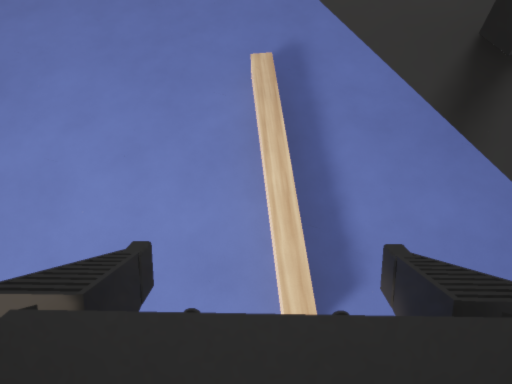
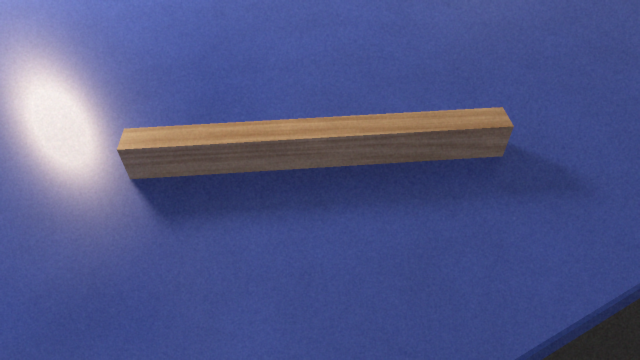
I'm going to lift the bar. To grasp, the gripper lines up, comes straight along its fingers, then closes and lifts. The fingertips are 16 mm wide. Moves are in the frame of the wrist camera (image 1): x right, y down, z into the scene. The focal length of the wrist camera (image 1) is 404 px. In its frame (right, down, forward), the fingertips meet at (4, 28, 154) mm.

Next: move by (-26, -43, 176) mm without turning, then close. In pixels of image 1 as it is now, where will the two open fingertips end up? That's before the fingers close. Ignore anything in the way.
(175, 173) and (281, 174)

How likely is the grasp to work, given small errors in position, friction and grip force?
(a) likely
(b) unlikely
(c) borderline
b
